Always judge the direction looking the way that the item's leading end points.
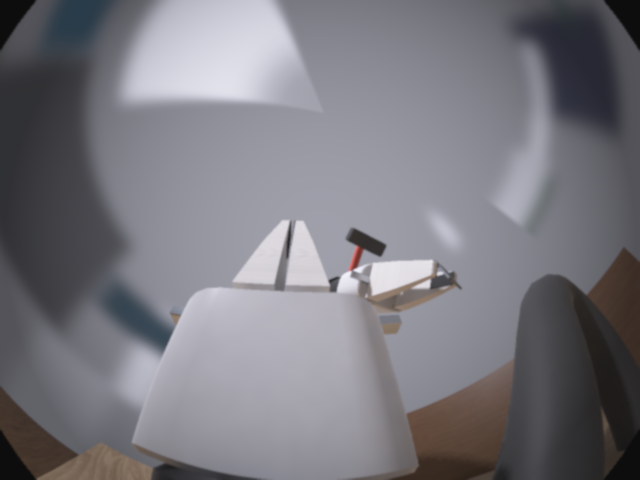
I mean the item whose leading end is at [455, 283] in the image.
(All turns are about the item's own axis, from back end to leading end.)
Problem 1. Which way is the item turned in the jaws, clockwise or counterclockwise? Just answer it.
Counterclockwise

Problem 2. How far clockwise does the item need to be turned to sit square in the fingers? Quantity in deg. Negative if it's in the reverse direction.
11

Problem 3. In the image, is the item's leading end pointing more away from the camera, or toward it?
Toward
